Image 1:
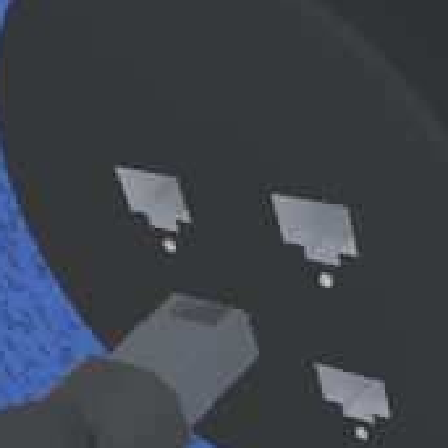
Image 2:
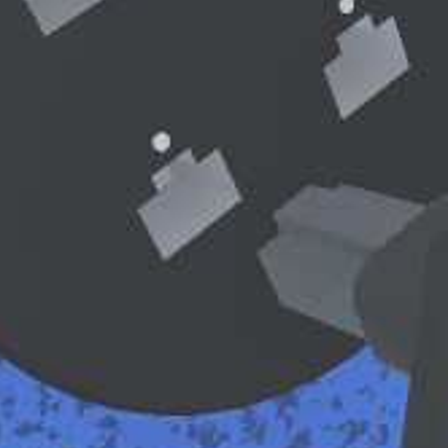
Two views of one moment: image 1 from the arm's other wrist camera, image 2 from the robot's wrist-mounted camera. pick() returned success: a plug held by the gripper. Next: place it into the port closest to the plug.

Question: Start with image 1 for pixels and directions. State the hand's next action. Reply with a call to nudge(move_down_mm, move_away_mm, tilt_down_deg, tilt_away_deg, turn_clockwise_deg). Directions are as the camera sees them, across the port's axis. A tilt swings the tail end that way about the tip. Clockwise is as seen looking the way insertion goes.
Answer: nudge(-0.1, -0.2, 0, 0, 0)
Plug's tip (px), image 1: [217, 322]
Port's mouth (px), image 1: [314, 224]
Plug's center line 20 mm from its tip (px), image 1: [113, 427]
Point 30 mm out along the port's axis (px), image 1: [174, 364]
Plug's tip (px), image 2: [309, 243]
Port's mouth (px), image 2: [191, 204]
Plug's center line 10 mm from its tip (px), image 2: [379, 267]
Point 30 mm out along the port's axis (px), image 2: [369, 266]
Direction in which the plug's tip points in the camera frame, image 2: [-0.56, -0.27, 0.78]
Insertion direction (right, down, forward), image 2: [-0.56, -0.28, 0.78]
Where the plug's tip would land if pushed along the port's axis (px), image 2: [191, 202]
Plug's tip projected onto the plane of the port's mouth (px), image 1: [314, 226]
